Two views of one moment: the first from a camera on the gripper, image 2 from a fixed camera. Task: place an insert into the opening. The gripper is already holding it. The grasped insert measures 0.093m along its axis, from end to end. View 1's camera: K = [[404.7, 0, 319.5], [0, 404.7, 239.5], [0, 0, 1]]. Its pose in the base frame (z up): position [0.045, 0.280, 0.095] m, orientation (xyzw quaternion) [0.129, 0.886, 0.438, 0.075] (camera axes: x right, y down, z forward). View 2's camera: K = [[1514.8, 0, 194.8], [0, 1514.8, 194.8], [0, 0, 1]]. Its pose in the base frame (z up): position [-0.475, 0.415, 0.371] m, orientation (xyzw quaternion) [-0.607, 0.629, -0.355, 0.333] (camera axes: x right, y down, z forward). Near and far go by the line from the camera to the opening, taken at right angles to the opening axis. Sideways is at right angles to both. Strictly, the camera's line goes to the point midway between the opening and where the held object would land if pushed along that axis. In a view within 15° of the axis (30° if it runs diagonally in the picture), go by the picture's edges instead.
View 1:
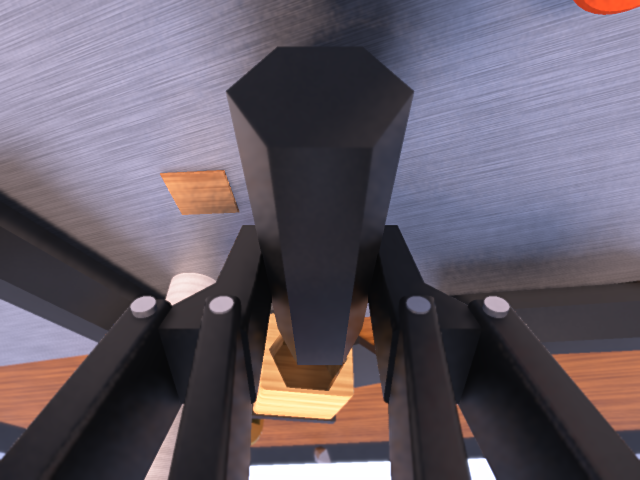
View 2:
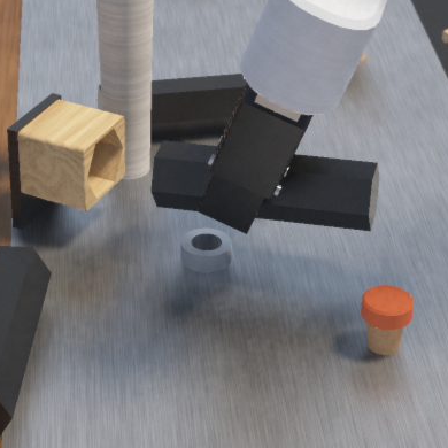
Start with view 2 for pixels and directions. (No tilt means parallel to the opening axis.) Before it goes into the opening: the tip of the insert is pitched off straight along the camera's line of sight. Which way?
Toward the lens
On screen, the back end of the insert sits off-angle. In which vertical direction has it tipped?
Up
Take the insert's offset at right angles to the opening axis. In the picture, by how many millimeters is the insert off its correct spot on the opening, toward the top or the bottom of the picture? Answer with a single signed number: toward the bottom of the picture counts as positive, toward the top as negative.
-1.9 mm
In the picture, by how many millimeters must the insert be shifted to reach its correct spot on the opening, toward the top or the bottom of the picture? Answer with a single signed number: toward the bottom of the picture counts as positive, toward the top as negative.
+1.9 mm
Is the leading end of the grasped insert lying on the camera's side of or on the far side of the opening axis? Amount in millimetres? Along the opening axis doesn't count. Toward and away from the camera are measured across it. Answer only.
far side, 0.2 mm
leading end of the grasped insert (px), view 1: [320, 328]
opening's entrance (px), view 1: [309, 353]
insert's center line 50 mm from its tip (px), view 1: [320, 247]
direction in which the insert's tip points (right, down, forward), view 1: [0.00, 0.57, 0.82]
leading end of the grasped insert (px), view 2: [160, 173]
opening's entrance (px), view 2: [105, 163]
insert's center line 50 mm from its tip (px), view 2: [273, 186]
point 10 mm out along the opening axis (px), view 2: [125, 168]
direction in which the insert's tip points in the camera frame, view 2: [-0.97, -0.11, 0.23]
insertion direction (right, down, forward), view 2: [-0.89, -0.25, 0.37]
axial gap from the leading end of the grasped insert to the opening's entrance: 26.4 mm
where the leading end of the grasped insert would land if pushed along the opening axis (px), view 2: [106, 159]
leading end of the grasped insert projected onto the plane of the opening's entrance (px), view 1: [306, 356]
